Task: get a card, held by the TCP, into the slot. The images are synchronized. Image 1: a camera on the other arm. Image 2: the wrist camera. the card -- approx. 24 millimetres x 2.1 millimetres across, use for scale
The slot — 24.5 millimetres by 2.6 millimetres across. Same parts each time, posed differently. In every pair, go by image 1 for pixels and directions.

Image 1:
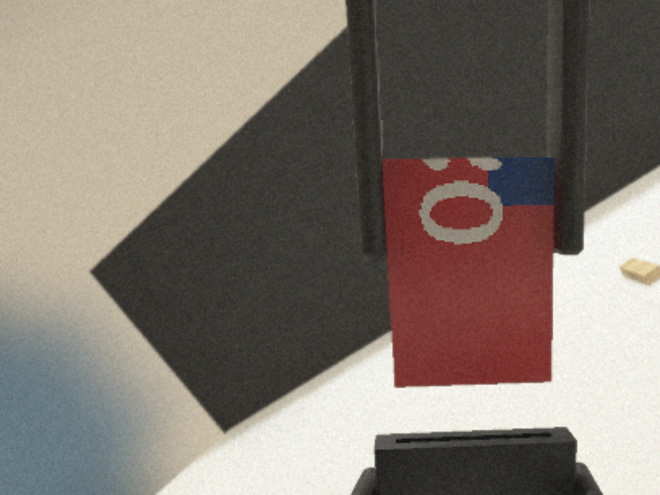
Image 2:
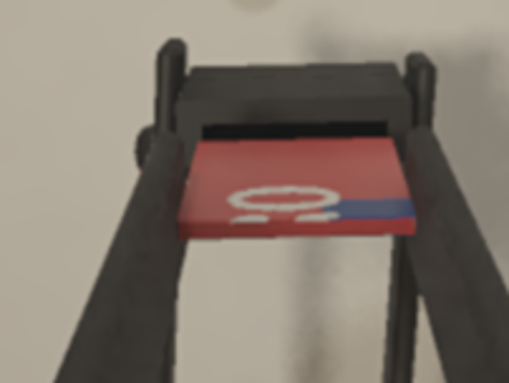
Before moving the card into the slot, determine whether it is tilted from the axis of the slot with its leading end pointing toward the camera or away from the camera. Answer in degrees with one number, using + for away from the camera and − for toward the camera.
0
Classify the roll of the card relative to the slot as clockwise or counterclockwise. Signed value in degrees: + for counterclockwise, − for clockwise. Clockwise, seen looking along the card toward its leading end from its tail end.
0
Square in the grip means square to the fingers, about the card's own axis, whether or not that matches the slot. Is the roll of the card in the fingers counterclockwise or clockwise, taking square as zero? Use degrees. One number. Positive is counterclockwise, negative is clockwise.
0
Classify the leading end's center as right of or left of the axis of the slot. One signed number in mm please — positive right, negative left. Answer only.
0
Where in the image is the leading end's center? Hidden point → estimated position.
(473, 383)
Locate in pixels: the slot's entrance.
(474, 437)
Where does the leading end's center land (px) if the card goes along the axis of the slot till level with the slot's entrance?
(474, 437)
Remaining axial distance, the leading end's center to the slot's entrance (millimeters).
9 mm

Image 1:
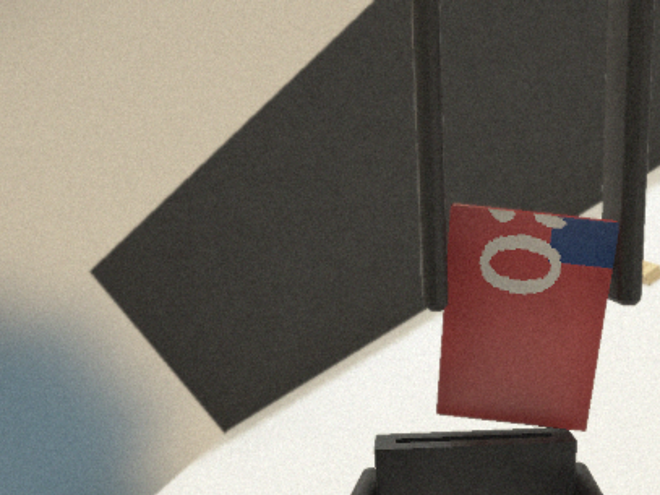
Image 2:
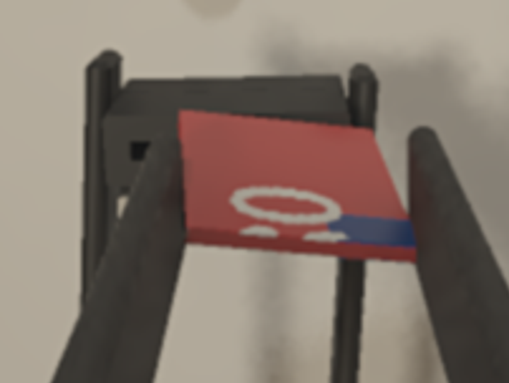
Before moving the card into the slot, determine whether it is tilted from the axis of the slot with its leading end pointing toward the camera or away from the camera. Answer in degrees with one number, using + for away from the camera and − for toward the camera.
8
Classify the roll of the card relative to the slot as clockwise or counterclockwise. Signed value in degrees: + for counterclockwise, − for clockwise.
-9
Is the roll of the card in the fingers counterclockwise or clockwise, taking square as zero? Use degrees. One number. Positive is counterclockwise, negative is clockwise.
-10
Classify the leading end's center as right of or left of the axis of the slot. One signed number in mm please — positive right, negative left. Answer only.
6
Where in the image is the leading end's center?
(511, 421)
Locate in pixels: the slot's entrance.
(474, 437)
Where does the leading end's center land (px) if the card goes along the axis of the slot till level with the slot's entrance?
(511, 431)
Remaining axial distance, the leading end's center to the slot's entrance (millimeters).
2 mm

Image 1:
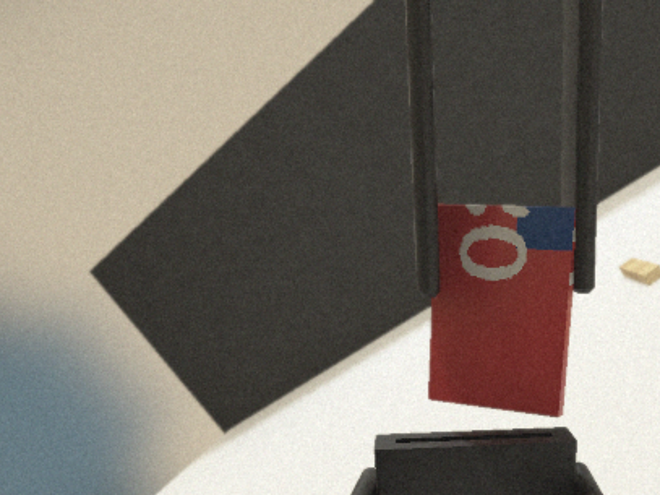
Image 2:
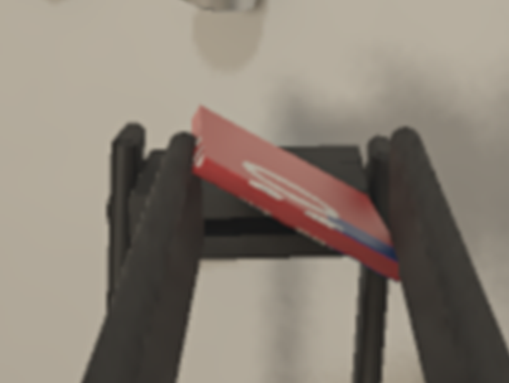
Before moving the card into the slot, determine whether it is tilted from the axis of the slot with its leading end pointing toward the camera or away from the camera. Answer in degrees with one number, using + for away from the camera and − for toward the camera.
-4
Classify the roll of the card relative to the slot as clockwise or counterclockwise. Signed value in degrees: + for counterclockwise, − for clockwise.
-31
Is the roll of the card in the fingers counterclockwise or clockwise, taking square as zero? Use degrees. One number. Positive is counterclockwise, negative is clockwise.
-31
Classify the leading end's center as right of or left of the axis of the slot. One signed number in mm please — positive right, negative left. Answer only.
3
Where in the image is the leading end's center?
(493, 408)
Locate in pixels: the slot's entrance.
(474, 437)
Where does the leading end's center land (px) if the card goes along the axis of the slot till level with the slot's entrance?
(493, 421)
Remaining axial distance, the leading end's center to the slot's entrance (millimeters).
2 mm

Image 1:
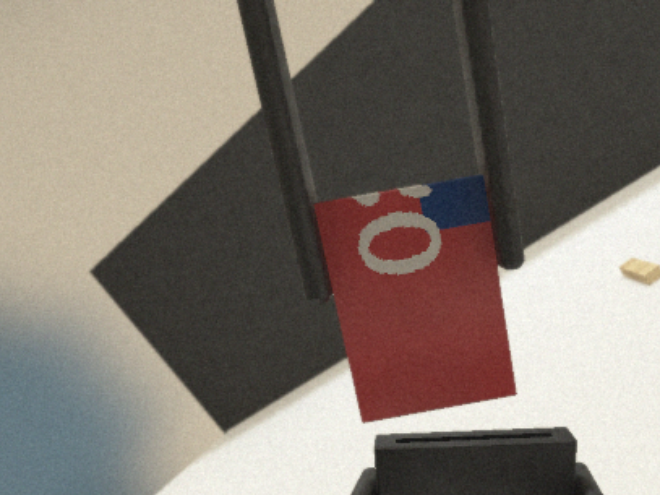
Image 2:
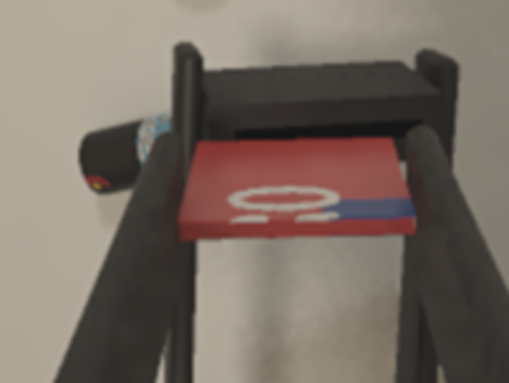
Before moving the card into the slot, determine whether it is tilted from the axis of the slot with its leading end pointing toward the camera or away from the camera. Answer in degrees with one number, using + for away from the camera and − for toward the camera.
0
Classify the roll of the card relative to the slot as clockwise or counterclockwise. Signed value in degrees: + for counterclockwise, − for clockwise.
0
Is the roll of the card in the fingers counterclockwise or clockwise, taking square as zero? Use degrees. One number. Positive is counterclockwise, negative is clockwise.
0
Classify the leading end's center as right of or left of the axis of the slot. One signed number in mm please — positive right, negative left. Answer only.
-5
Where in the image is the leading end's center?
(439, 408)
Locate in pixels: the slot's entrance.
(474, 437)
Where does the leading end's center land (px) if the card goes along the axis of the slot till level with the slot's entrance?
(440, 439)
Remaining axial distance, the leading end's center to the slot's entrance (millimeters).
5 mm

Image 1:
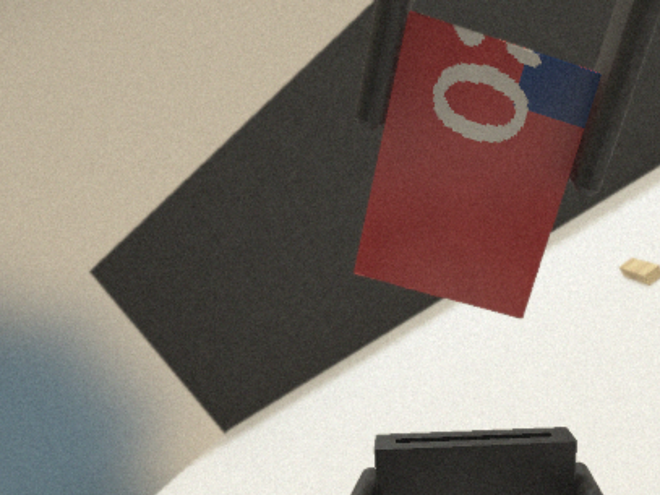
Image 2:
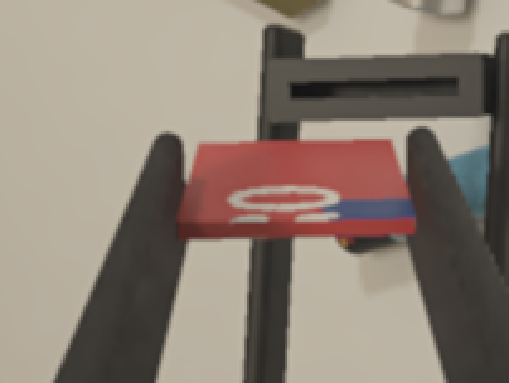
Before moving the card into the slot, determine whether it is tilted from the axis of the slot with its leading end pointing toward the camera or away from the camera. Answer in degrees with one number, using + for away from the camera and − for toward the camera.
11
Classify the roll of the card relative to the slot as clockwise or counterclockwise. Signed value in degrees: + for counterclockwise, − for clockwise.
-2
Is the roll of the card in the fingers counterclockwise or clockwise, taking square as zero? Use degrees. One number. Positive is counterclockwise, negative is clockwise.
0
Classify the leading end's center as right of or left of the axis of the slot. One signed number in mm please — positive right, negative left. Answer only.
-5
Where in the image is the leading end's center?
(439, 295)
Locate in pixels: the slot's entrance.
(474, 437)
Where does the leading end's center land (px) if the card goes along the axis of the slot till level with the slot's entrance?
(444, 451)
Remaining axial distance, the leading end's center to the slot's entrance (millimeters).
23 mm

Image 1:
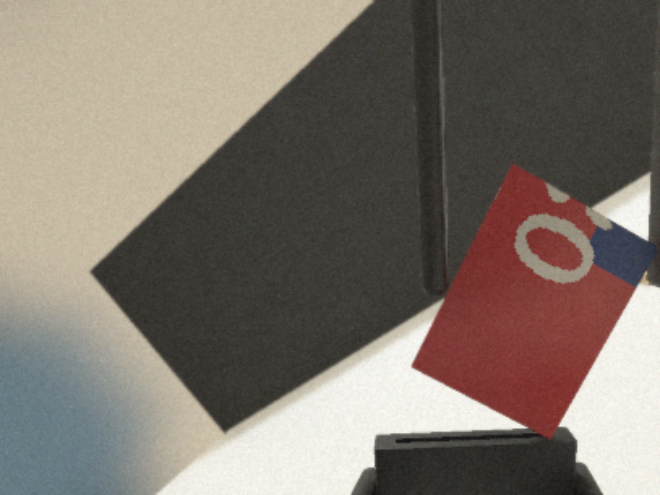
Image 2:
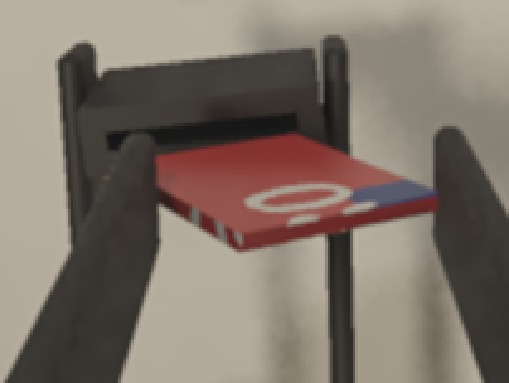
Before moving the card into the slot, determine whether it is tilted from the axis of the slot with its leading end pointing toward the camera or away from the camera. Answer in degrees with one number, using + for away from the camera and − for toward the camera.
-2
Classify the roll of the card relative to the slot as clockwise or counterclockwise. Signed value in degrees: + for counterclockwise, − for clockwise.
-5
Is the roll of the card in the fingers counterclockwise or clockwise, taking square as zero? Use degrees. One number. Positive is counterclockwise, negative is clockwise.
0
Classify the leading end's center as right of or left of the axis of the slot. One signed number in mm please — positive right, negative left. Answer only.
1
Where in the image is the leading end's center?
(481, 402)
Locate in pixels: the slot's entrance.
(474, 437)
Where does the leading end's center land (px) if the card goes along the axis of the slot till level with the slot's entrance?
(481, 440)
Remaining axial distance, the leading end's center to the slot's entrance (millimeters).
6 mm
